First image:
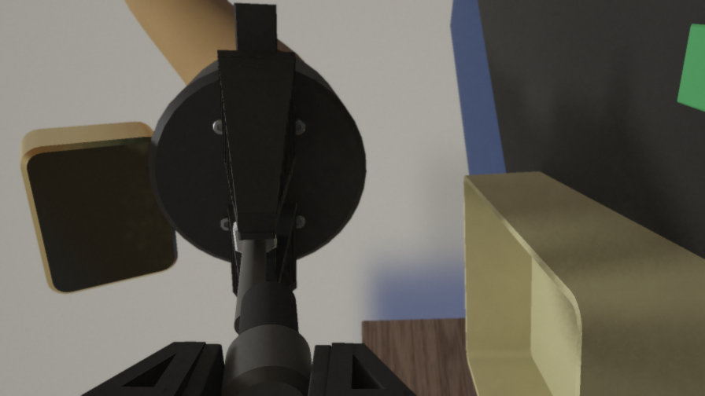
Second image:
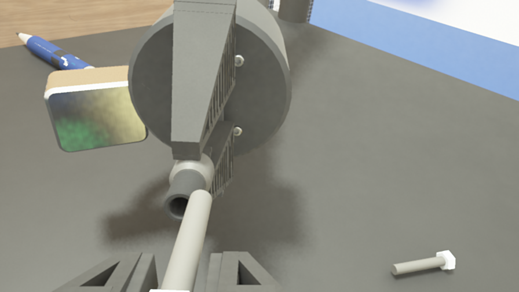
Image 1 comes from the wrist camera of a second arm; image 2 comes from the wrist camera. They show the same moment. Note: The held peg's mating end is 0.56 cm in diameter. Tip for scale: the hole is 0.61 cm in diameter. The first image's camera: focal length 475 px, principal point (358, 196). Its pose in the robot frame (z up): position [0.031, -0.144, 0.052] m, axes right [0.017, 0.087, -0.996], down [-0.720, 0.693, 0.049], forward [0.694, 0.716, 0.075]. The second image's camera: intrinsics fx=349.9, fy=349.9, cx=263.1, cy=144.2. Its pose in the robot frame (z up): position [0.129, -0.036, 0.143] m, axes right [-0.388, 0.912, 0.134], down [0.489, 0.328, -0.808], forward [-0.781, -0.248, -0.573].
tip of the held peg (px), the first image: (249, 325)
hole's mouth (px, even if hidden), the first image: (269, 302)
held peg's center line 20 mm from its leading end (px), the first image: (253, 268)
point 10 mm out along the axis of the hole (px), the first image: (269, 273)
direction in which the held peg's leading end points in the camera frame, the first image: [0.17, 0.37, -0.91]
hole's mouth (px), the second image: (180, 208)
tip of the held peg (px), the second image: (200, 199)
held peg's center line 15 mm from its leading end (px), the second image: (191, 236)
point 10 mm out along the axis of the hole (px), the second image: (172, 231)
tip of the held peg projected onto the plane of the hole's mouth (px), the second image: (201, 196)
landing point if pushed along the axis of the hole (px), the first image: (249, 330)
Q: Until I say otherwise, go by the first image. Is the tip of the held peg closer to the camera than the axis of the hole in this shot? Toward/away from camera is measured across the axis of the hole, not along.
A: no
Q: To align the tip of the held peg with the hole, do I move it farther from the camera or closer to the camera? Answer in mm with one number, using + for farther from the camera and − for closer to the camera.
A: -5.8
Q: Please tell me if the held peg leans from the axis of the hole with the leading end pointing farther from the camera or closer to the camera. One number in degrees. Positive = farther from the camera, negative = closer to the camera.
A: 0
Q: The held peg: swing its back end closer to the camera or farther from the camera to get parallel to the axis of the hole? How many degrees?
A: 0°
